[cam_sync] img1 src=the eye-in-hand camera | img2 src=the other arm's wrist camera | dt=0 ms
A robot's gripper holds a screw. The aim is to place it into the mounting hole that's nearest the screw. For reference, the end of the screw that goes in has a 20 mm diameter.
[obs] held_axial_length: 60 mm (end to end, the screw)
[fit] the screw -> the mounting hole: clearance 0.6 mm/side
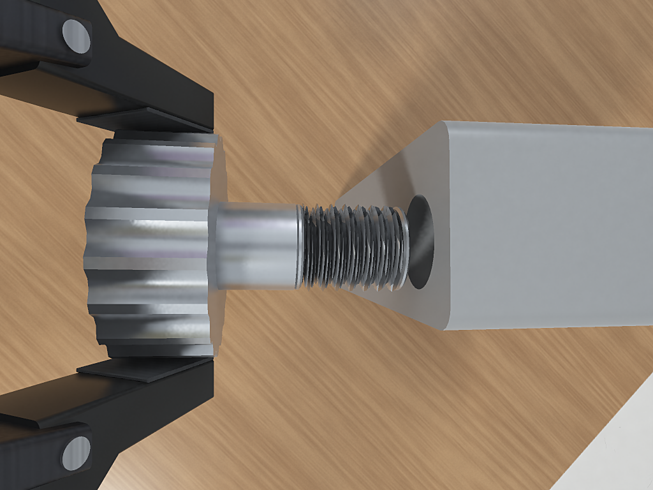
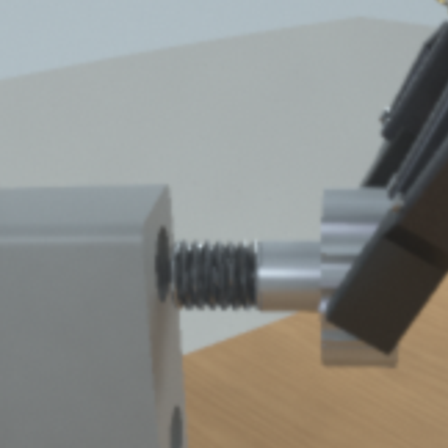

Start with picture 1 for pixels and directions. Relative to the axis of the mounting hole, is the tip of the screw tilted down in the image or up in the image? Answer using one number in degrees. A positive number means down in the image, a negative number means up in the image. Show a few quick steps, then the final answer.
Tip at x=399, y=248
50 mm back along its center line: x=175, y=245
If it were straight, that would be at x=175, y=248
The difference has a component of 3.6 px up in the image
At about 4.61 px/mm, that's 3.6 / 4.61 = 0.8 mm
Its back end leans asin(0.8 / 50) = 1° that way, so its tip points down in the image
Answer: 1
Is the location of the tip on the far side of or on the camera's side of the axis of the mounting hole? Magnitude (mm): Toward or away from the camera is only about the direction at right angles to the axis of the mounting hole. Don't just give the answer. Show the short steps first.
Picture 1: tip at x=399, y=248, mounting hole at x=417, y=241
Picture 2: tip at x=176, y=275, mounting hole at x=163, y=264
Let g be the gap along the axis, d the offset away from picture 1's camera, and s the offset downward in picture 1
s ≈ 1.5 mm
In picture 1 it looks 4.2 mm out along the axis: 0.95 g + 0.31 d = 4.2
In picture 2 it looks 3.0 mm across the axis (down is positive): 0.94 d - 0.35 s = 3.0
Solving: g = 3.2 mm, d = 3.8 mm
Answer: Far side, 3.8 mm
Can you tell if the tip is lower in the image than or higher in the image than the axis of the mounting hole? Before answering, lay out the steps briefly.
Tip at x=399, y=248, mounting hole at x=417, y=241
Gap along the axis ≈ 3.2 mm
Pushed straight in, it lands at x=412, y=248
Its miss has a component of 6.7 px down in the image
Scale that way ≈ 4.4 px/mm
Offset = 6.7 / 4.4 = 1.5 mm
Answer: Lower
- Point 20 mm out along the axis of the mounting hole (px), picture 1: x=329, y=241
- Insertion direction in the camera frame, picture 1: [0.99, 0.00, 0.13]
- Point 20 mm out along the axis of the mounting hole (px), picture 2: x=236, y=264
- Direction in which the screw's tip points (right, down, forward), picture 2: [-0.96, -0.02, 0.28]
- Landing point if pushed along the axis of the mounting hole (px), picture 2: x=165, y=275
